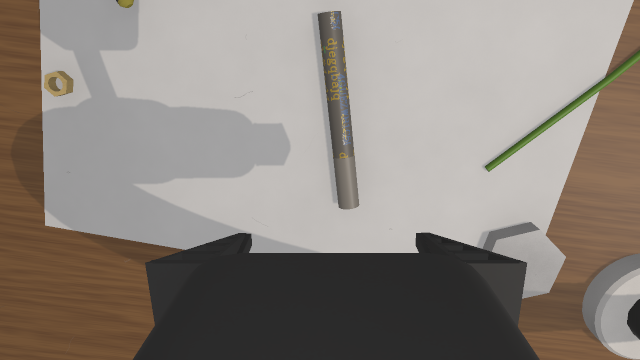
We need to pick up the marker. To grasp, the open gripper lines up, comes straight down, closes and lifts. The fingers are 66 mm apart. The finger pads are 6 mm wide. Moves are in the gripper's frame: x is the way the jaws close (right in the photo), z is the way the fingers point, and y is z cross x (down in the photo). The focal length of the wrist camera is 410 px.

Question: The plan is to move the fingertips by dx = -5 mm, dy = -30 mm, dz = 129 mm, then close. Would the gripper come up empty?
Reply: Yes.

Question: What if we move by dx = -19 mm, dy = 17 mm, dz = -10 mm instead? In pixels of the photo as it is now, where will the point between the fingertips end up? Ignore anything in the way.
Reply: (286, 290)

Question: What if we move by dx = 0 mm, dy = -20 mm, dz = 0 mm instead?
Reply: (332, 192)

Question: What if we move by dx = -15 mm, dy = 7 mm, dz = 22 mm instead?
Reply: (299, 231)

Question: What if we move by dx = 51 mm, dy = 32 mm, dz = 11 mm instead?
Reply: (446, 292)

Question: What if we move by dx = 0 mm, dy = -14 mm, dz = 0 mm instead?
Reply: (333, 205)

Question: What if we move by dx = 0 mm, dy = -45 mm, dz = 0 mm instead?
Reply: (332, 128)

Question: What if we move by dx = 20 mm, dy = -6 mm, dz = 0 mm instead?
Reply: (383, 224)

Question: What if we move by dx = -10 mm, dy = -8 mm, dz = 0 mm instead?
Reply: (307, 220)
